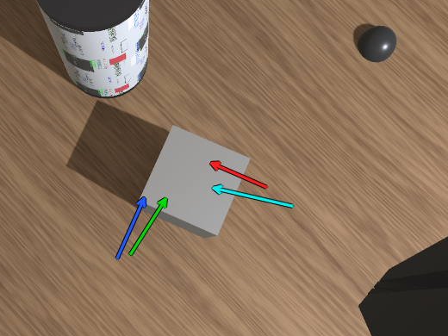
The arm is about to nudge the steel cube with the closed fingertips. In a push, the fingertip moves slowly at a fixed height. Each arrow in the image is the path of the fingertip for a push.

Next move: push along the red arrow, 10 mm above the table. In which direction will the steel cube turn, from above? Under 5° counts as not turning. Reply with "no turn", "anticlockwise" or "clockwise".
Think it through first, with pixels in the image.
The push goes from (266, 186) to (211, 163).
In the image, it goes mostly left.
The center of mass is at (189, 186). Projected to the push's height, it's at (187, 190).
The push's line passes above the center of mass.
Pushing left, above the center of mass, turns it counterclockwise.
Answer: anticlockwise
